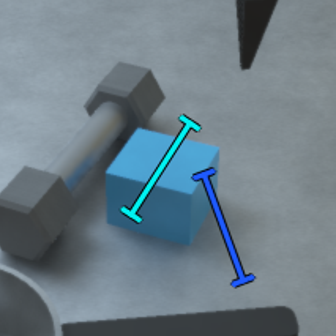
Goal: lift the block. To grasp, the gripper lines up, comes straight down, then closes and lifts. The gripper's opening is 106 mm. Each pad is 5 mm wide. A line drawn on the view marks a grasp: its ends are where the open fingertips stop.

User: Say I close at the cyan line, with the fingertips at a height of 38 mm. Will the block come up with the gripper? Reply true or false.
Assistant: true
